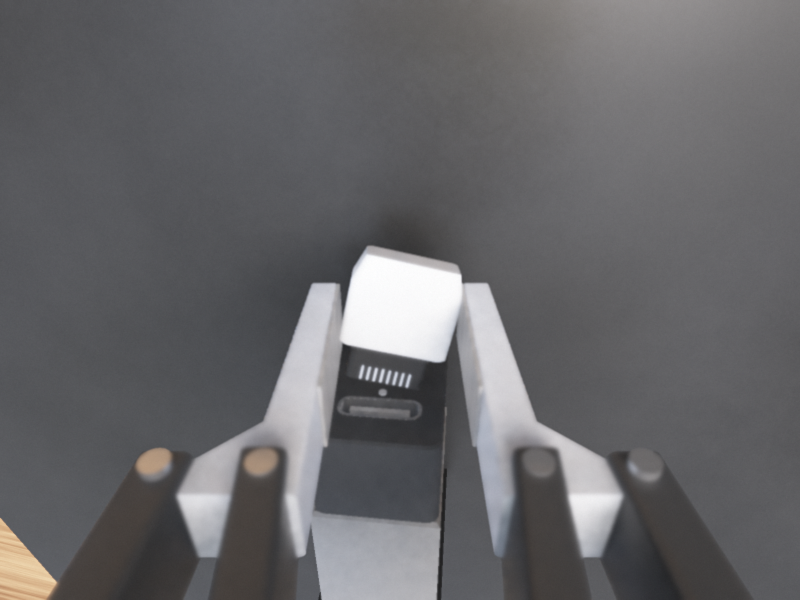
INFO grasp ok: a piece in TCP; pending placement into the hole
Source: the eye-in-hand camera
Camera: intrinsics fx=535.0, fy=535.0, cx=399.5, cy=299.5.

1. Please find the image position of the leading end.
[383, 379]

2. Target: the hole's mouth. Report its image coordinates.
[379, 407]

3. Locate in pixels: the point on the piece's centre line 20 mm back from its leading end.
[402, 305]

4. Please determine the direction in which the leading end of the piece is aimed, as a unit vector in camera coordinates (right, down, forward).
[-0.23, 0.90, 0.36]

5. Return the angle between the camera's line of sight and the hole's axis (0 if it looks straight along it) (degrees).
47

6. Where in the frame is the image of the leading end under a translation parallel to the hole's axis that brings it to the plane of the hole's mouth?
[383, 406]

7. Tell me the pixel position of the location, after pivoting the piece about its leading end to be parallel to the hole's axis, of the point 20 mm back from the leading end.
[381, 309]

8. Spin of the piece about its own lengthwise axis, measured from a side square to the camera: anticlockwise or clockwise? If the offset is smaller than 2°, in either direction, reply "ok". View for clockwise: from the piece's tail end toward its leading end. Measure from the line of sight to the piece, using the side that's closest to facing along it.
anticlockwise

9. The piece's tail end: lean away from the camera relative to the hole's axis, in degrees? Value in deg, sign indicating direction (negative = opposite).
+9

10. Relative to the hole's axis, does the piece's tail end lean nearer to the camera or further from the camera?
further

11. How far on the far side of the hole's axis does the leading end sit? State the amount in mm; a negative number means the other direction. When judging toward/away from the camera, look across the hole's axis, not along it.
0

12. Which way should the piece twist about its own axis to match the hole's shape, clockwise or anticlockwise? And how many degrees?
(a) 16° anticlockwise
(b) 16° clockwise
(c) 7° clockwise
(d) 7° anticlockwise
c

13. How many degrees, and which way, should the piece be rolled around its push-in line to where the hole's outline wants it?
7° clockwise.

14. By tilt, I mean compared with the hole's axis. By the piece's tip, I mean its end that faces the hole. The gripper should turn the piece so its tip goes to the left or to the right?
So the tip goes to the right.

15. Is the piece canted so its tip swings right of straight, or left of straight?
Left
